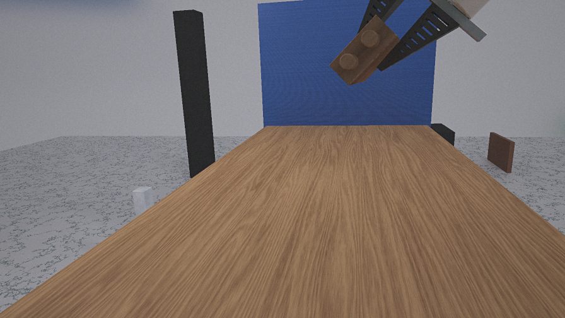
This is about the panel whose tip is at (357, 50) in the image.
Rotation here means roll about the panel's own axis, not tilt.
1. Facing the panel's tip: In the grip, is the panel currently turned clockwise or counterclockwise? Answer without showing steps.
clockwise
